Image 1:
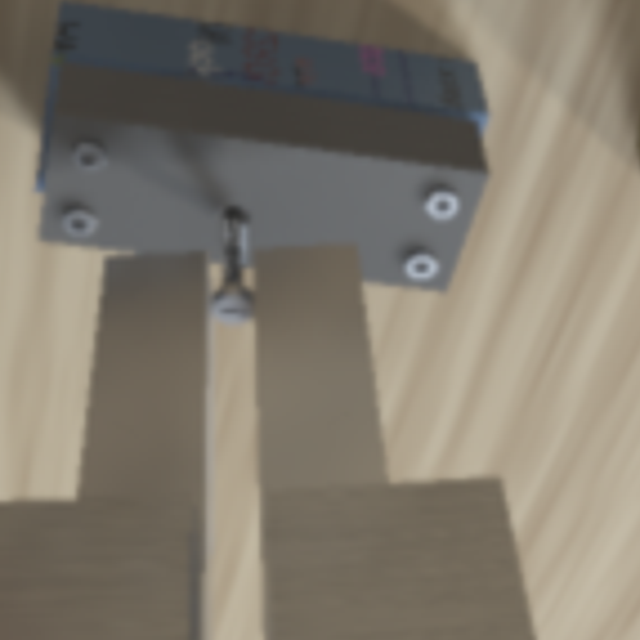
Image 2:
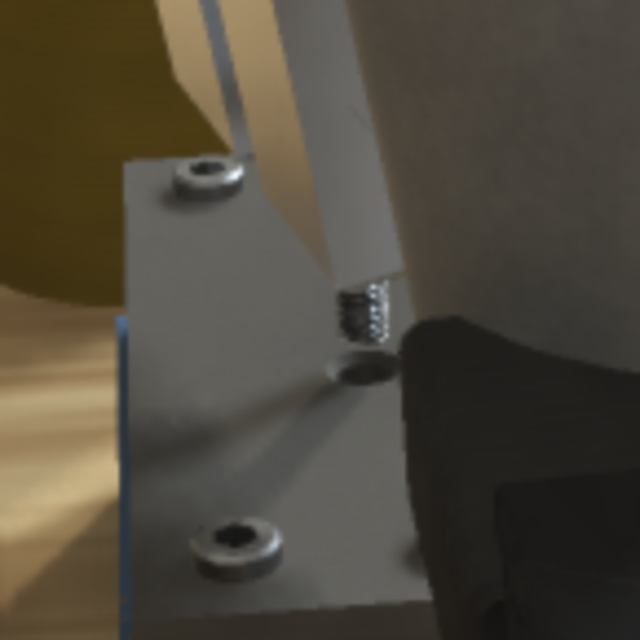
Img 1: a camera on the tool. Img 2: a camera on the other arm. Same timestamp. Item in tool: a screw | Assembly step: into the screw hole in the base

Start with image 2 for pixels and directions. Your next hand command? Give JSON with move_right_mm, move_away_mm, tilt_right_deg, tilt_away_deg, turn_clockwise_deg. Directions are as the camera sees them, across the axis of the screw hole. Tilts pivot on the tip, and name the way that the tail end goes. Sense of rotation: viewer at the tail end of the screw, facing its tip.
{"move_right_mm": 0.0, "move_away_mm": 0.1, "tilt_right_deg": 0, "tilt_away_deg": 0, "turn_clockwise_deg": 0}
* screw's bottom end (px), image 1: (232, 228)
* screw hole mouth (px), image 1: (233, 218)
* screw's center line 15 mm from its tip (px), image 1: (233, 303)
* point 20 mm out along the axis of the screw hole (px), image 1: (234, 319)
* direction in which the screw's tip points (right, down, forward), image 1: [-0.04, -0.63, 0.77]
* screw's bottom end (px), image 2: (363, 335)
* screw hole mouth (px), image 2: (364, 367)
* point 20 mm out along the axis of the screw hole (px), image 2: (349, 48)
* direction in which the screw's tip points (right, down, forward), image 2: [0.04, 0.92, 0.39]
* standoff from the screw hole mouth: 2.1 mm
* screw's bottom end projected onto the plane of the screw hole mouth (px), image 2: (365, 368)
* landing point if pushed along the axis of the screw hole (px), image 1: (232, 218)
